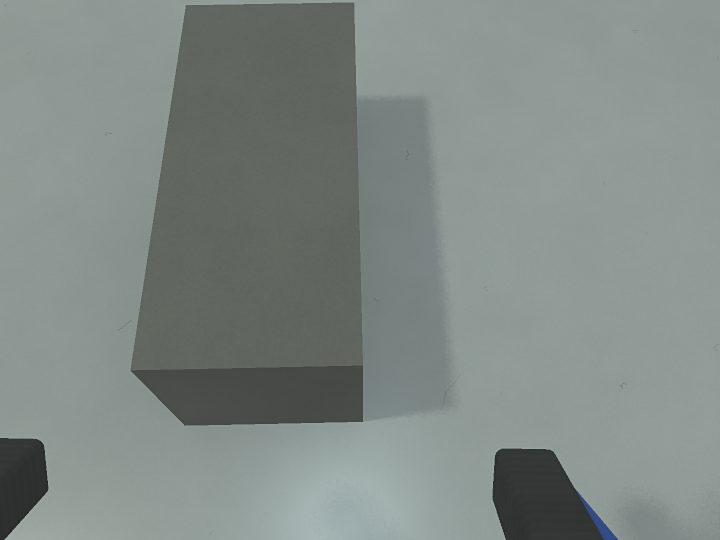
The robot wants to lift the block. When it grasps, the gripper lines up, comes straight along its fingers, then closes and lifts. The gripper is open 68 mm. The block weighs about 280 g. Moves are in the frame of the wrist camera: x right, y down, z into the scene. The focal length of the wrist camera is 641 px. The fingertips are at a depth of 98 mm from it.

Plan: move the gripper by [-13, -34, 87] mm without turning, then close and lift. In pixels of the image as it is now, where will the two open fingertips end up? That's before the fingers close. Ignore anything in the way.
[149, 256] and [384, 259]

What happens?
It's held firmly, and lifts cleanly.

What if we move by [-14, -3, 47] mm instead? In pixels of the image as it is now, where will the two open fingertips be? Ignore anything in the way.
[85, 389] and [385, 394]

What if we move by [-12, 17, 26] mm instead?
[51, 512] and [402, 519]

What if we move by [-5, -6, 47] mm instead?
[125, 376] and [426, 381]
